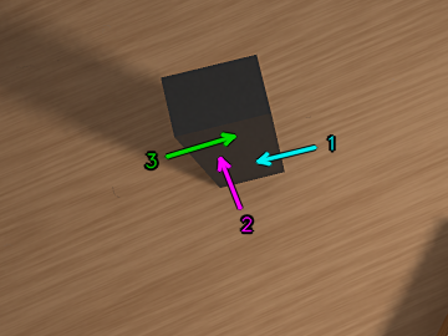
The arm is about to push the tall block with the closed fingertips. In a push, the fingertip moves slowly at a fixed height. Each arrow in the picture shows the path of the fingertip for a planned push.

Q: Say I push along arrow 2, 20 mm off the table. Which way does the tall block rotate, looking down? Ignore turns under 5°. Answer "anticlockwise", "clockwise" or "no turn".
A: clockwise
